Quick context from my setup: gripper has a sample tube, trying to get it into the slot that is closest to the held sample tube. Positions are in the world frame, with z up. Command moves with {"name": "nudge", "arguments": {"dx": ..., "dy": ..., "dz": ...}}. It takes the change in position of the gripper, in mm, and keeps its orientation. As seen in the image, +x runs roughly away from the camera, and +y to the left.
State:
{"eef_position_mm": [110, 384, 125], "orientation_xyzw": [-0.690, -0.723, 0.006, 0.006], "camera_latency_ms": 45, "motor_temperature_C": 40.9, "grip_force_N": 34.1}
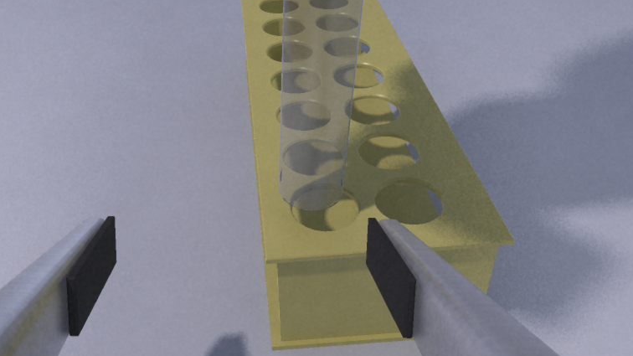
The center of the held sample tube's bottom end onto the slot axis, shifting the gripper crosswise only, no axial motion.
{"name": "nudge", "arguments": {"dx": 0, "dy": -5, "dz": 0}}
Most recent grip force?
34.1 N
